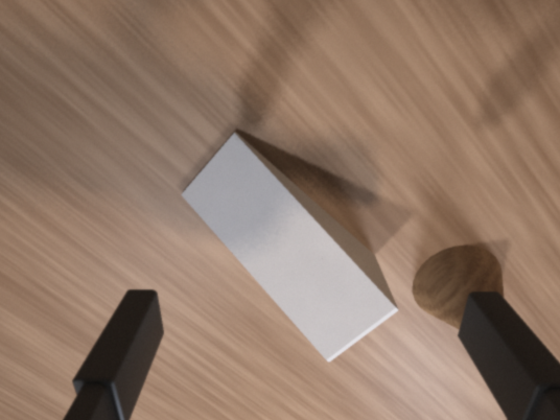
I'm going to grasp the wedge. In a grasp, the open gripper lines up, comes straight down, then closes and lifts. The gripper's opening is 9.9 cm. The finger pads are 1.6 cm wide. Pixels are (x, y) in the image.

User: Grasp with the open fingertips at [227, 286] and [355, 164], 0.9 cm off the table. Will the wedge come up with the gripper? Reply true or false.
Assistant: true
